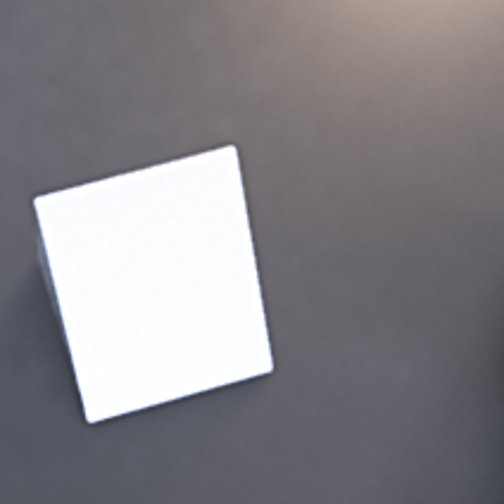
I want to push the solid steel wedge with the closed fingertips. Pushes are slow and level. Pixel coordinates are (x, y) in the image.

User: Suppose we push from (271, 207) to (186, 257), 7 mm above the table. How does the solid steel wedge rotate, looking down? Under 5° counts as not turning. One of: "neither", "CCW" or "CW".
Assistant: neither
